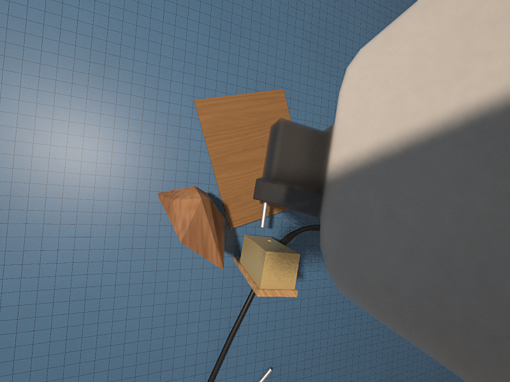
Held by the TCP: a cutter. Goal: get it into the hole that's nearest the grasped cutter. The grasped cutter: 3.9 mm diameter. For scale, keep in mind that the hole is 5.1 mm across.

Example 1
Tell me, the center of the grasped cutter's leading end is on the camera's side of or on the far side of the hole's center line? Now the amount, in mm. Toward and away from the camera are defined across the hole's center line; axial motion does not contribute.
Hard to tell from this view: probably between 8.0 mm to the camera's side and 10.0 mm to the far side. I'd look again from closer, or from another side.
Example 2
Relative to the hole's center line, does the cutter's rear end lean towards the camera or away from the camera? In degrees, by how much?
Can't tell exactly from this view: somewhere between 21° towards and 28° away. I'd look again from closer, or from another side.
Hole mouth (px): (268, 240)
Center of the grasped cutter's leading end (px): (262, 227)
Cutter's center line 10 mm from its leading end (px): (264, 215)
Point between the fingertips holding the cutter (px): (266, 190)
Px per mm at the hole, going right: 1.2
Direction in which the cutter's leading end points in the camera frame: [-0.14, 0.99, -0.08]
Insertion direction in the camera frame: [-0.17, 0.98, -0.05]
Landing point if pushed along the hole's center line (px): (260, 239)
